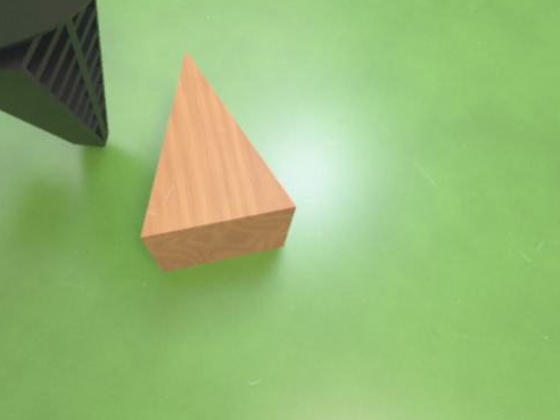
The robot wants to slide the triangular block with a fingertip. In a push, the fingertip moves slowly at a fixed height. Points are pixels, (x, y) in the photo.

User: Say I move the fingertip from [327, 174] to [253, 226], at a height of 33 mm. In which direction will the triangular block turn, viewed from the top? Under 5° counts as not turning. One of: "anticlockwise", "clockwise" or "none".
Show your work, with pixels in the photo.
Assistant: In the photo, it goes mostly left.
The center of mass is at [210, 182]. Projected to the push's height, it's at [208, 170].
The push's line passes below the center of mass.
Pushing left, below the center of mass, turns it clockwise.
Answer: clockwise
